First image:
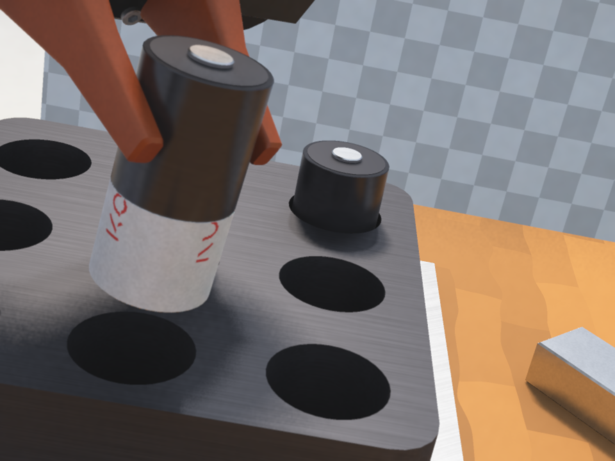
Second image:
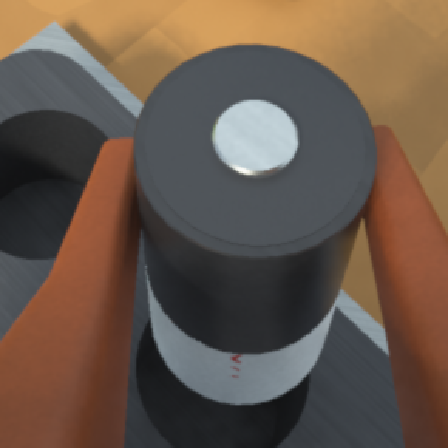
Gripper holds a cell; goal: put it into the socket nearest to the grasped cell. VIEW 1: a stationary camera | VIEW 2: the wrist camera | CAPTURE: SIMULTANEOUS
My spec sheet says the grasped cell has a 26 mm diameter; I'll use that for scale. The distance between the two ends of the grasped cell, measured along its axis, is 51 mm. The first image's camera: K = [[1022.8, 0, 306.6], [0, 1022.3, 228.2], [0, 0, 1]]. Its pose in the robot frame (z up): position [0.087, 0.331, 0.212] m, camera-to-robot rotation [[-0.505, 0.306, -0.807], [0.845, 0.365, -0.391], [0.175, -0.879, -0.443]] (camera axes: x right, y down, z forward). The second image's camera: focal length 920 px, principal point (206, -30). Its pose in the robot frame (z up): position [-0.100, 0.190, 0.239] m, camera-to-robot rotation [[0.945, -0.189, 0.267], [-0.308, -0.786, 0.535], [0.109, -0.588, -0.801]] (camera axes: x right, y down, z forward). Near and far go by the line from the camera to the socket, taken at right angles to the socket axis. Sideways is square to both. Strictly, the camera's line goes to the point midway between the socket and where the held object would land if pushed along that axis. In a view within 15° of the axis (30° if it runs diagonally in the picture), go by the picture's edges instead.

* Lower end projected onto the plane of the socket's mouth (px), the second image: (223, 345)
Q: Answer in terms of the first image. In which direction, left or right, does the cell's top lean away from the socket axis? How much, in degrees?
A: 7 degrees right
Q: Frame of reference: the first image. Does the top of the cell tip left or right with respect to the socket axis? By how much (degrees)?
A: 7 degrees right
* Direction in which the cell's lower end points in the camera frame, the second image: [-0.01, 0.65, 0.76]
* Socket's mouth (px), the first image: (132, 346)
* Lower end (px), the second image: (239, 311)
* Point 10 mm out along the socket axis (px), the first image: (136, 308)
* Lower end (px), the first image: (149, 278)
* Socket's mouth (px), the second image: (223, 366)
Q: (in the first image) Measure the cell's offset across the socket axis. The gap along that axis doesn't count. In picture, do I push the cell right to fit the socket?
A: No
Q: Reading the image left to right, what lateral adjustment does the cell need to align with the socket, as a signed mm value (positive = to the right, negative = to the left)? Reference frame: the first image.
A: -2 mm
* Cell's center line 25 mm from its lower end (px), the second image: (245, 240)
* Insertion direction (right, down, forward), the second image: [-0.11, 0.59, 0.80]
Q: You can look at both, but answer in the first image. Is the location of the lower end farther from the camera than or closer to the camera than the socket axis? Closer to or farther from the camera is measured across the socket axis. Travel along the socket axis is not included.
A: Closer
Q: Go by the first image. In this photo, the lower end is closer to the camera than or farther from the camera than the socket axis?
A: Closer
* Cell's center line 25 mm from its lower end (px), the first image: (178, 175)
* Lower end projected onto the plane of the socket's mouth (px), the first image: (140, 353)
